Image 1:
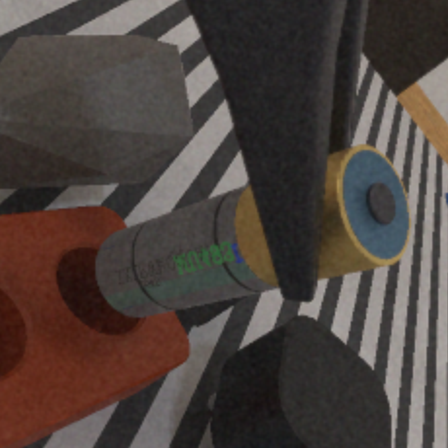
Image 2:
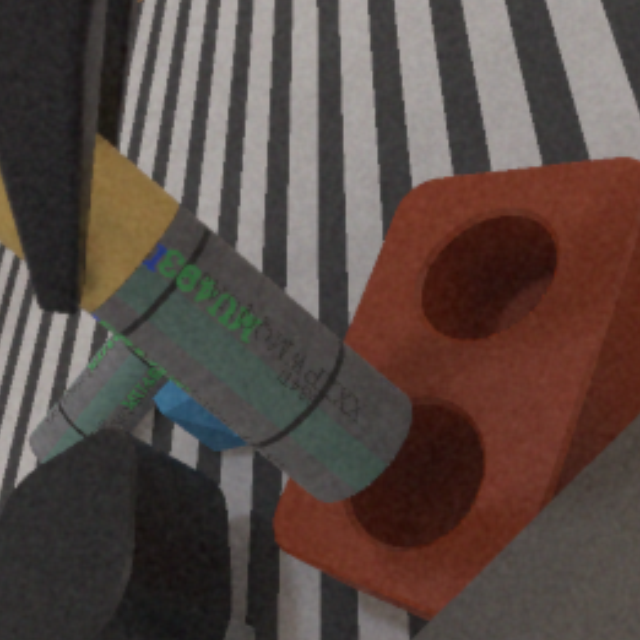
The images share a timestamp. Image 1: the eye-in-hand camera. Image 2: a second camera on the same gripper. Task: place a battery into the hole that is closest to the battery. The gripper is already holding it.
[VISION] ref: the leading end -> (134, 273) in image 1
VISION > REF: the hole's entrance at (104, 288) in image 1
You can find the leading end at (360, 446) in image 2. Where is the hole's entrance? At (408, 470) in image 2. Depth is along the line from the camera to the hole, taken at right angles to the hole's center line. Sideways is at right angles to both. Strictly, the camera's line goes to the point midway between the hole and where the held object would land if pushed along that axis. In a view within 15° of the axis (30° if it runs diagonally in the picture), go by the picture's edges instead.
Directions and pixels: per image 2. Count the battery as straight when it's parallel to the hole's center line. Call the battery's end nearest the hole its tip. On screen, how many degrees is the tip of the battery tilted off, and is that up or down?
7°, down
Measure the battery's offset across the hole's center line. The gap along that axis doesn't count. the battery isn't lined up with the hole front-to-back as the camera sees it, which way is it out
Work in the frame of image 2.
back, away from the camera
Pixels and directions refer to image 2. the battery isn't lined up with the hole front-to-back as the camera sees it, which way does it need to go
forward, toward the camera
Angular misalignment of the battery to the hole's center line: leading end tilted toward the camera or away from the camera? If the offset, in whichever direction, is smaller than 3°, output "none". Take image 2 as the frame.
Toward
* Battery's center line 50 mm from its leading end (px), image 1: (291, 228)
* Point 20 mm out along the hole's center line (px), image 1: (157, 247)
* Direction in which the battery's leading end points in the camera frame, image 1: [-0.77, 0.16, 0.62]
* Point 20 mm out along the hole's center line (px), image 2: (327, 418)
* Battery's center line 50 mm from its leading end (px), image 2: (110, 239)
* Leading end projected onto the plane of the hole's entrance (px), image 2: (400, 472)
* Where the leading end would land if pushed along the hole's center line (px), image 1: (108, 293)
